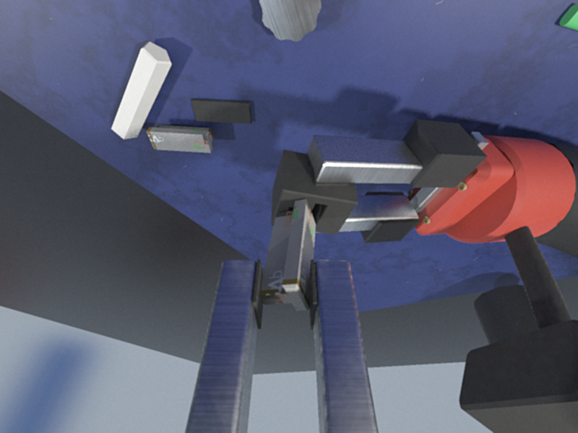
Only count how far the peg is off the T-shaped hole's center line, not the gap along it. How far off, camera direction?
2.0 mm too close to the camera.
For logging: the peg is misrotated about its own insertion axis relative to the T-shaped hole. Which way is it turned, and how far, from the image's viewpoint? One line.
counterclockwise 32.1 degrees
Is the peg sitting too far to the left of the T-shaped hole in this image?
Yes
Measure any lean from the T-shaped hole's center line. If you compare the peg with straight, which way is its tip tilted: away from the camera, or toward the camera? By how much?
Away from the camera, 9.5 degrees
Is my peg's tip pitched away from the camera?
Yes.
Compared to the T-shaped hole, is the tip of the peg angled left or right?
Right.
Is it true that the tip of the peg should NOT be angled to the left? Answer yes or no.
no
